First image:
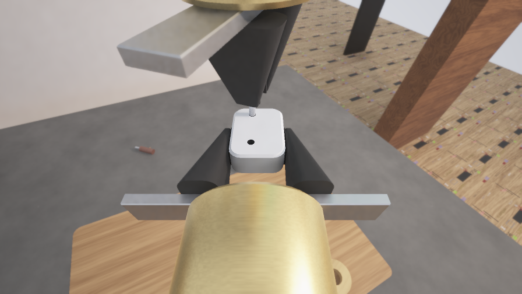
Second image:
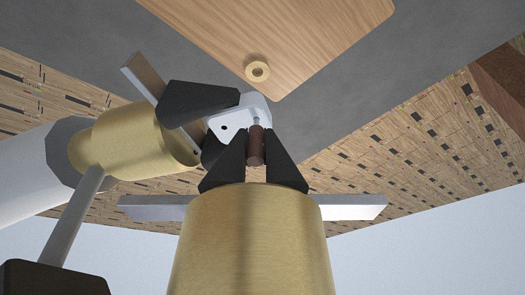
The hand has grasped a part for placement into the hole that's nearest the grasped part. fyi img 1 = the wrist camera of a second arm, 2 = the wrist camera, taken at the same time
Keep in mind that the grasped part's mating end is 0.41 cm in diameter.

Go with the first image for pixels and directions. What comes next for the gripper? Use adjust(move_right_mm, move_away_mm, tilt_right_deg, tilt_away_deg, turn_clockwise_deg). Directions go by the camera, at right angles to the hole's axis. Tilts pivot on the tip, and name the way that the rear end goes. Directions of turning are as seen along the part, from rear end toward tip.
adjust(0.0, 0.0, 0, 0, 0)
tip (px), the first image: (252, 114)
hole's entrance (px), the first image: (252, 114)
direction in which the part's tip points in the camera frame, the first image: [0.00, 0.68, 0.73]
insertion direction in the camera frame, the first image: [0.00, 0.68, 0.73]
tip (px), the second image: (256, 119)
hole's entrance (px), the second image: (256, 119)
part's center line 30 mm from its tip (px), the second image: (255, 152)
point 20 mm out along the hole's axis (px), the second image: (255, 140)
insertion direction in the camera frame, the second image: [-0.01, -0.76, 0.65]
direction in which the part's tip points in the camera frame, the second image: [-0.01, -0.76, 0.65]
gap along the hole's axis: 0.0 cm
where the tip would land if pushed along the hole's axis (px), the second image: (256, 119)
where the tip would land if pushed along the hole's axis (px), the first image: (252, 114)
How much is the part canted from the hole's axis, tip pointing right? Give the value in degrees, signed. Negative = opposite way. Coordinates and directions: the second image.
0.0
